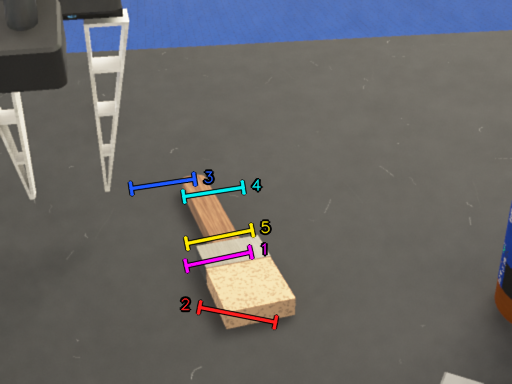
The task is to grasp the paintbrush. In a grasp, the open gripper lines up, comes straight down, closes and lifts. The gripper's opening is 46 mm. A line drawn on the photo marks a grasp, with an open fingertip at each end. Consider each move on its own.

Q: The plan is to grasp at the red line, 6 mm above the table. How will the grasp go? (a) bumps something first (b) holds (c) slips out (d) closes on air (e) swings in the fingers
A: c

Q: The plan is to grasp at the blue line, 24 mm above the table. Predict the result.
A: The fingers miss it, and close on air.
